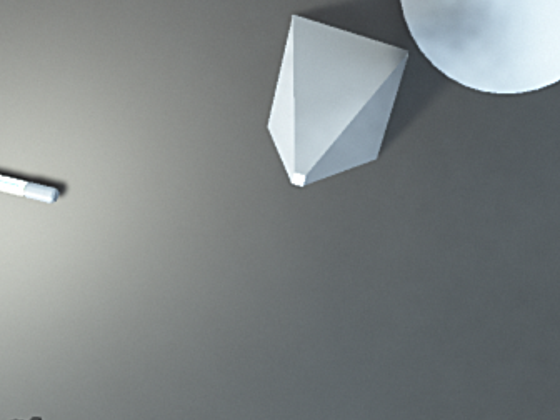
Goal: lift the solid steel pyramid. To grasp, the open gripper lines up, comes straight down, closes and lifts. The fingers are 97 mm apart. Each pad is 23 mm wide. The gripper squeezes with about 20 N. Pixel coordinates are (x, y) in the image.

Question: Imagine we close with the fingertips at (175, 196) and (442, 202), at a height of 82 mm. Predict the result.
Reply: It slips out as the fingers close.
